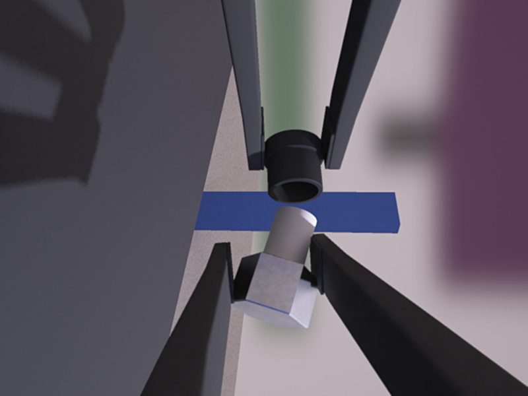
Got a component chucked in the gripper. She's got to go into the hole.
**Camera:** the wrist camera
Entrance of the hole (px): (295, 192)
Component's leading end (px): (296, 216)
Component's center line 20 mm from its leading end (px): (283, 258)
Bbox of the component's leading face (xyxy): [276, 206, 316, 226]
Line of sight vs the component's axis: 66°
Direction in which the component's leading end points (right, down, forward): [0.30, -0.85, 0.42]
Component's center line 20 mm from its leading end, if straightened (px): (299, 260)
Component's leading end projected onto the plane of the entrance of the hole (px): (294, 195)
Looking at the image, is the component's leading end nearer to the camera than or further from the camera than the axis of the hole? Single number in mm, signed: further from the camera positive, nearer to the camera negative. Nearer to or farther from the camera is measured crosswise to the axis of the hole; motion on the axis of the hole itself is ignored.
3.4
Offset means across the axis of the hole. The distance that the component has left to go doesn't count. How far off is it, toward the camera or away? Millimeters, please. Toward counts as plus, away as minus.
-3.4 mm
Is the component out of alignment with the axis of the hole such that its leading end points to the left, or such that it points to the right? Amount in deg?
19° right
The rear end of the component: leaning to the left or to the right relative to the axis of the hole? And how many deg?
19° left
